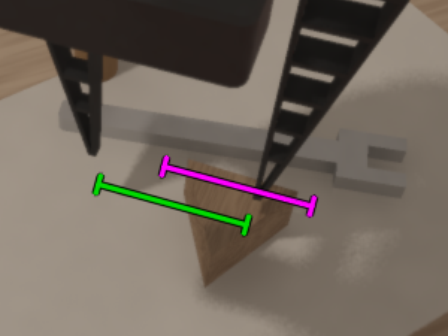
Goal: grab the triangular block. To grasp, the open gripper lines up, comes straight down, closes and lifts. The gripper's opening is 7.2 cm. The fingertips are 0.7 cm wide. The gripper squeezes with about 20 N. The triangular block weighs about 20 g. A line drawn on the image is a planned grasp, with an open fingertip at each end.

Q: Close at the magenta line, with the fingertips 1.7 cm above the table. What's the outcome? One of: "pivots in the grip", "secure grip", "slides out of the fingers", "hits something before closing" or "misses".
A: secure grip
